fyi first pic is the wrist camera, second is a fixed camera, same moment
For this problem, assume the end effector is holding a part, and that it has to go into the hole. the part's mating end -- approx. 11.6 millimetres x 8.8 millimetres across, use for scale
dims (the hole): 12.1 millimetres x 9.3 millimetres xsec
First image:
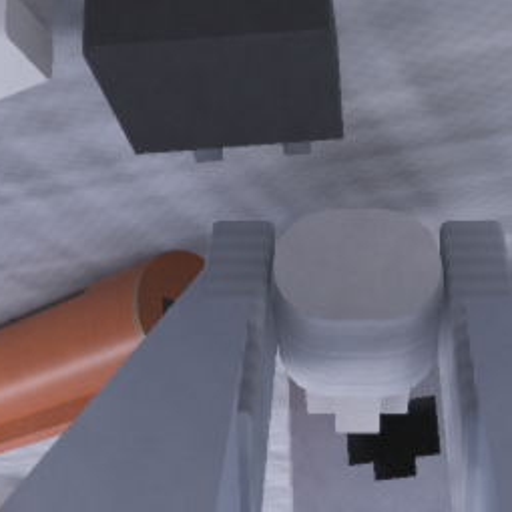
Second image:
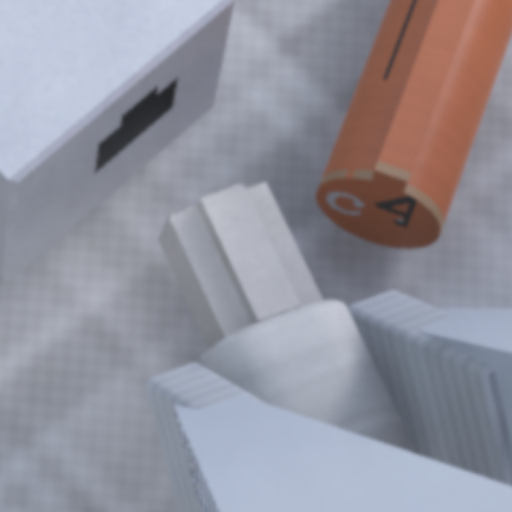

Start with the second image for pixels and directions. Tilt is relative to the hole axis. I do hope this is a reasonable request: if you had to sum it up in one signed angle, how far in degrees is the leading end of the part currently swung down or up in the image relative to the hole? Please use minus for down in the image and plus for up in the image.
+21°

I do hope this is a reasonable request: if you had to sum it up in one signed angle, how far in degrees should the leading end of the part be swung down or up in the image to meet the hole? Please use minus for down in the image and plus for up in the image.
-21°

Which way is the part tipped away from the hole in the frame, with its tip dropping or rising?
rising

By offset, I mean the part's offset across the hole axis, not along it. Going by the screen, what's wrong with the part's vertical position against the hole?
It's low

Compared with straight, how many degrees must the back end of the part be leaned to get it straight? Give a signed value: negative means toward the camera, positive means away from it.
+3°

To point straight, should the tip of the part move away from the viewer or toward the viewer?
toward

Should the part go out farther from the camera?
No

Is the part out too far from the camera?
Yes

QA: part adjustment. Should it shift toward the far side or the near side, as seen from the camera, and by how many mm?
Near side, 3.2 mm
